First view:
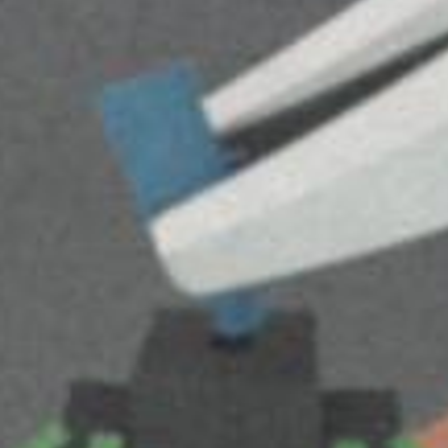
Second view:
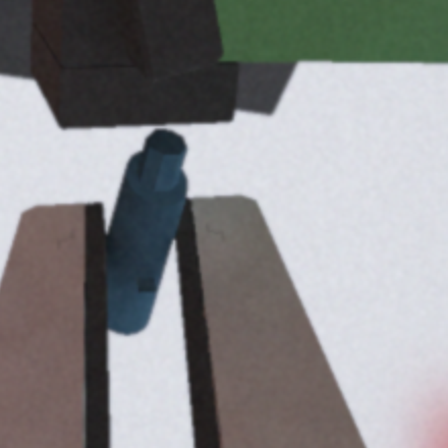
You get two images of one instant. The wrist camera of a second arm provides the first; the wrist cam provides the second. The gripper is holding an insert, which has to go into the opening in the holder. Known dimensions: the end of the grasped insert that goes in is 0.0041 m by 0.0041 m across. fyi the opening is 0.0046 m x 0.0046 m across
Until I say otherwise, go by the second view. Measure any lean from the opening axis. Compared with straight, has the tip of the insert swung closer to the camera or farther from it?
closer
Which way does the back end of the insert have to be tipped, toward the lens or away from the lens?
Toward the lens
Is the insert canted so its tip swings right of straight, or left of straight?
Right
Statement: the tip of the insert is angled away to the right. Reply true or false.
true
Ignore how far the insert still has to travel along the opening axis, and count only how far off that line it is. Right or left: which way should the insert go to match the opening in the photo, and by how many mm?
Left, 4.4 mm
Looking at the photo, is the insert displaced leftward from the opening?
No
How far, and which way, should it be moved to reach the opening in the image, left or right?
4.4 mm left
